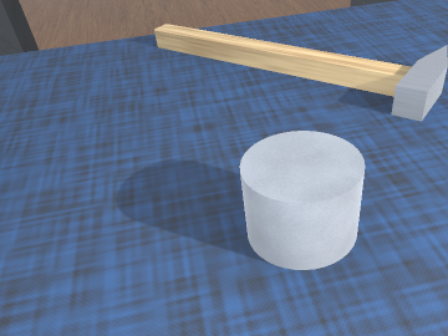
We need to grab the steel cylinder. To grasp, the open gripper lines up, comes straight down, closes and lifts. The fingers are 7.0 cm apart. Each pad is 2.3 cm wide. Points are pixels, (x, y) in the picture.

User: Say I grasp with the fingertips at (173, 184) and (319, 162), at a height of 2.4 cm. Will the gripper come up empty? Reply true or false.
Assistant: true
